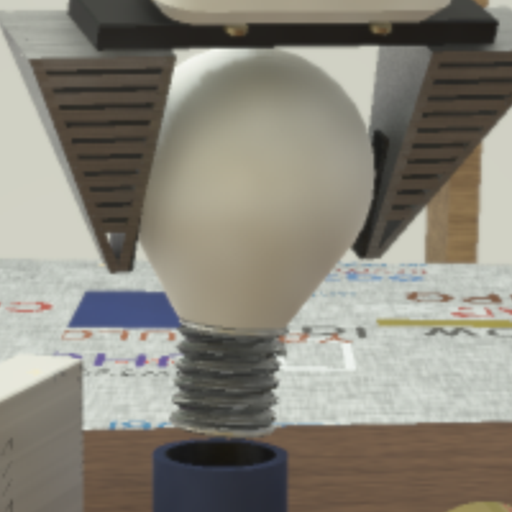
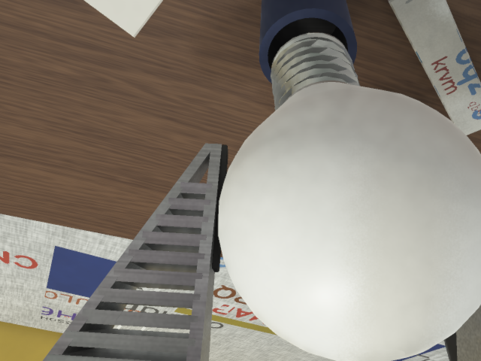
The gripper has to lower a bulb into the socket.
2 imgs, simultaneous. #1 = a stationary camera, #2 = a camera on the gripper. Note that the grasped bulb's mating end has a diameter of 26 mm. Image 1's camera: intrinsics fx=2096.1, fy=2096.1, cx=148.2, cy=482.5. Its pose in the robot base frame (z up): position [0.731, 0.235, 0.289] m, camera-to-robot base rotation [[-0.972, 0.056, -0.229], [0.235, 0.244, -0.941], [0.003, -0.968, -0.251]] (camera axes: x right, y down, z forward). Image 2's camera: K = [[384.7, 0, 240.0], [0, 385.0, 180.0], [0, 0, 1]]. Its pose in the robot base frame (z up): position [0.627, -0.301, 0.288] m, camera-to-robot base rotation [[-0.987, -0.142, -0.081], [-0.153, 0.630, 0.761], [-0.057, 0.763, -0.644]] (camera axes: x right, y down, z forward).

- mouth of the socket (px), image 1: [220, 453]
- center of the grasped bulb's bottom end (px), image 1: [221, 427]
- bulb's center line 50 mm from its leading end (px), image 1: [242, 217]
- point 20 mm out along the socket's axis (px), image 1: [221, 371]
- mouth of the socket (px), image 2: [307, 55]
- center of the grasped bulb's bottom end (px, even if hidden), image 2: [309, 66]
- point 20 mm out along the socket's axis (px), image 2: [310, 92]
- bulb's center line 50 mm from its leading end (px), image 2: [338, 186]
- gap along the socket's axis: 6.4 mm
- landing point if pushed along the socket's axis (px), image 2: [308, 56]
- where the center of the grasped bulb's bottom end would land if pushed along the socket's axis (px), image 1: [221, 453]
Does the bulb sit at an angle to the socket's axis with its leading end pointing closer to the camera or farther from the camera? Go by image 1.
closer
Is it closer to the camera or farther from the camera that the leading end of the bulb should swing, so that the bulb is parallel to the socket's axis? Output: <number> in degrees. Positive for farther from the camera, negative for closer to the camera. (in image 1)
2
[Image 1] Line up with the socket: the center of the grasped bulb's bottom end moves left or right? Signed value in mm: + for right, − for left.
-0.3
